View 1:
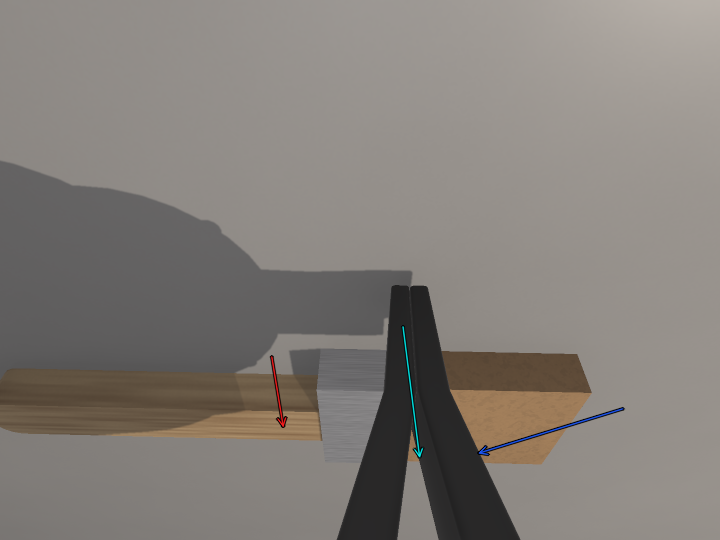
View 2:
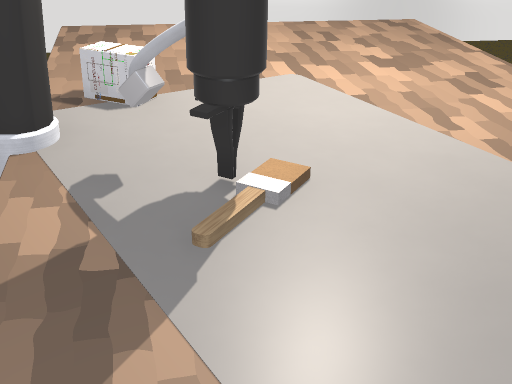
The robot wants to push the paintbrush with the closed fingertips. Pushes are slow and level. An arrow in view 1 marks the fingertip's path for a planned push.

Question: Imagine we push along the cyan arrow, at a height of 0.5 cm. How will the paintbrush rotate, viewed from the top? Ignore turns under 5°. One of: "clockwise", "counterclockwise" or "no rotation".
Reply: clockwise
